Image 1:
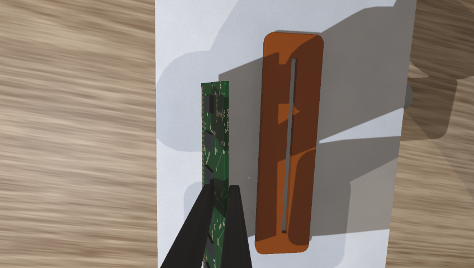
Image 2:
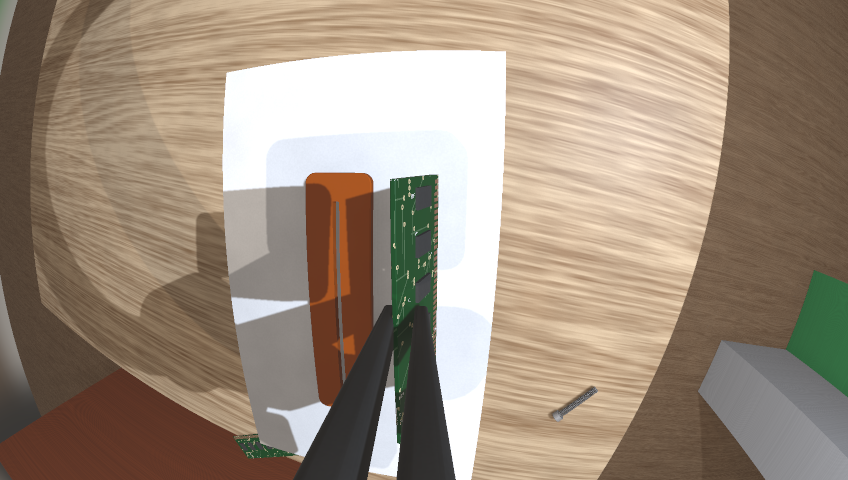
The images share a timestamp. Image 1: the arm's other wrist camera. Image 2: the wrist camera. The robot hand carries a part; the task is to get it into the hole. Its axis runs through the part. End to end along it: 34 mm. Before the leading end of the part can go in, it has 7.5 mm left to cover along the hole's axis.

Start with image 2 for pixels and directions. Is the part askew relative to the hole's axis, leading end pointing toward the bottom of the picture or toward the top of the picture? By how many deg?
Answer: 1° up

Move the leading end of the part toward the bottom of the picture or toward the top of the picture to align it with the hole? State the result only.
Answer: down

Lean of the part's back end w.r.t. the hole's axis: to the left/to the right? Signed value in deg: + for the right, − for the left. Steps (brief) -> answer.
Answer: Leading end at x=435, y=293
30 mm back along its center line: x=401, y=328
If it were straight, that would be at x=420, y=328
The difference has a component of 20.0 px to the left
At about 3.48 px/mm, that's 20.0 / 3.48 = 5.7 mm
Its back end leans asin(5.7 / 30) = 11° that way, so its leading end points to the right
Final answer: -11

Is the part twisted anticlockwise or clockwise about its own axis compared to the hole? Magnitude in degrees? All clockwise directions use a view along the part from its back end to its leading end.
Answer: 1° anticlockwise

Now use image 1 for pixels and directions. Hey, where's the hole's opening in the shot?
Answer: x=289, y=149

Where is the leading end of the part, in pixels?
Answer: x=203, y=180

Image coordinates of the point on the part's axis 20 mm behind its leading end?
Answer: x=215, y=195

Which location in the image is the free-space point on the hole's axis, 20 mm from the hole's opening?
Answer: x=304, y=160

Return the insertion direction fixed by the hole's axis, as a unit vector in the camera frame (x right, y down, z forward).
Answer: [-0.13, -0.16, 0.98]

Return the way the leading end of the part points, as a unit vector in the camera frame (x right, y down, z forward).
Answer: [-0.32, -0.13, 0.94]

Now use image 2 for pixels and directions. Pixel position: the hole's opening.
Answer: x=338, y=306

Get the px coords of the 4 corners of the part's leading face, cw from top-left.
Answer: x=434, y=180, x=438, y=180, x=435, y=386, x=431, y=385

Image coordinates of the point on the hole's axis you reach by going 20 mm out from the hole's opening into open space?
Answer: x=317, y=325

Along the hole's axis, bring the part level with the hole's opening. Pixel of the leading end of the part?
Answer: x=437, y=287

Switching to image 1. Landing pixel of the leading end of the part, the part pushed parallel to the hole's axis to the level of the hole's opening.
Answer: x=203, y=175
